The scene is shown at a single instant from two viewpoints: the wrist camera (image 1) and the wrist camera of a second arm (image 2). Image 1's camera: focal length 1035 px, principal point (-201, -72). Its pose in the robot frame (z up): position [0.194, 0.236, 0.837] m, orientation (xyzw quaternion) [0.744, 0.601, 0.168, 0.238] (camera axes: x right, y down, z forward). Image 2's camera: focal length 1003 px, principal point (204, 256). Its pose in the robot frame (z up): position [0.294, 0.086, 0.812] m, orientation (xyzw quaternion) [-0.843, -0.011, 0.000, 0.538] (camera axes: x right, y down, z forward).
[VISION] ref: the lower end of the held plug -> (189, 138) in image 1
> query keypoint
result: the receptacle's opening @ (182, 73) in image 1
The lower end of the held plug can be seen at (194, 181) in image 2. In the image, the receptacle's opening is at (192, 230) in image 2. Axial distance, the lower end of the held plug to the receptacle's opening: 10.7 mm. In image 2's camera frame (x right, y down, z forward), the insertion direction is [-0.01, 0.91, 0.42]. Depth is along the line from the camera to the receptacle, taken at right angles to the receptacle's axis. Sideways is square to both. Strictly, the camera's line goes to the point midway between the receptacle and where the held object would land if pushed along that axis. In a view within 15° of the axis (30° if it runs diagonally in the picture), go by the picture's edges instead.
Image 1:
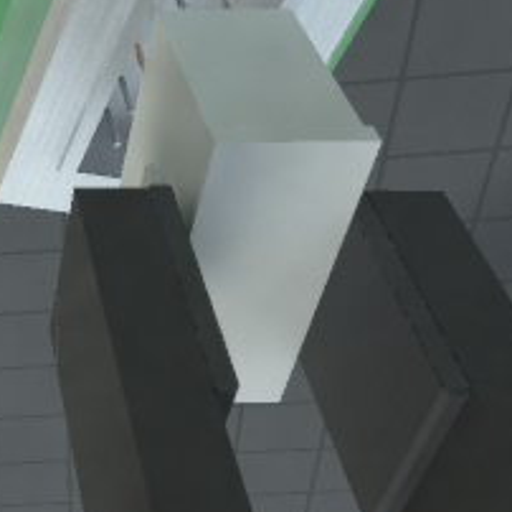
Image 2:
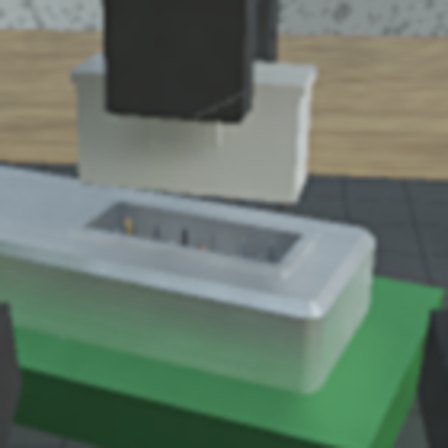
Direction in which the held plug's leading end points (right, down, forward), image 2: [-0.01, 0.92, 0.40]

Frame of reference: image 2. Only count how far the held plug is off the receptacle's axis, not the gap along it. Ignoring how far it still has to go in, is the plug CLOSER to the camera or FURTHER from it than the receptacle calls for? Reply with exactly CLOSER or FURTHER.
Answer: CLOSER

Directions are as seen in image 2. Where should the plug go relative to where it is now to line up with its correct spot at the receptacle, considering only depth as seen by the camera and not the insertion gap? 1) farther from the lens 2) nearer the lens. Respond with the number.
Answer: 1

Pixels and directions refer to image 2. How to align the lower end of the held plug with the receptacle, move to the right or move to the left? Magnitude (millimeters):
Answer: 0.2 mm left
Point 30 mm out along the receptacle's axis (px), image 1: (261, 270)
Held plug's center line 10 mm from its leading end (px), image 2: (194, 128)
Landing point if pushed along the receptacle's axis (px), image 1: (166, 77)
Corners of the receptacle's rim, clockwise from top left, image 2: (81, 227), (118, 200), (304, 233), (278, 265)

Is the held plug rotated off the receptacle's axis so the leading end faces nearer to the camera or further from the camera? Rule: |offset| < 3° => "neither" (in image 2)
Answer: neither

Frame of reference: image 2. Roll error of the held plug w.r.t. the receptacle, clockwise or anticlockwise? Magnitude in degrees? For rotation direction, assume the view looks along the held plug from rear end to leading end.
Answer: 11° anticlockwise
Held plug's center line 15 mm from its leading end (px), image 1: (231, 240)
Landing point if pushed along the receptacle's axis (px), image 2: (193, 235)
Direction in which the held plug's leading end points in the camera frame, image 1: [0.01, -0.55, 0.83]
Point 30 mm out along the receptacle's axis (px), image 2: (194, 74)
